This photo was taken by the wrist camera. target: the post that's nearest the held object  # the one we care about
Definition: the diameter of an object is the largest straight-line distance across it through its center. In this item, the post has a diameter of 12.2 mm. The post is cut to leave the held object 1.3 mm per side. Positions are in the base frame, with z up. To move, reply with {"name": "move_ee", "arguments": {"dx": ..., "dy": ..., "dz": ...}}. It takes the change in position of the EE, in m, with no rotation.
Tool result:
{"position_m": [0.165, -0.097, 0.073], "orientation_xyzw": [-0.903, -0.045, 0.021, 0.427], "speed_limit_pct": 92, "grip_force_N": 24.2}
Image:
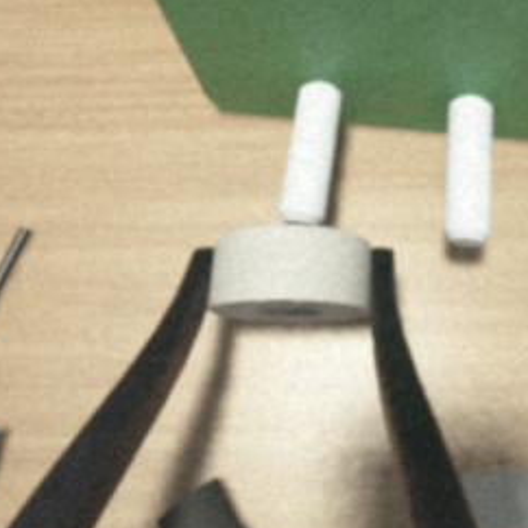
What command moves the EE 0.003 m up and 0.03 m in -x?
{"name": "move_ee", "arguments": {"dx": -0.030, "dy": 0.000, "dz": 0.003}}

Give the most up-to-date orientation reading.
[-0.903, -0.045, 0.021, 0.427]
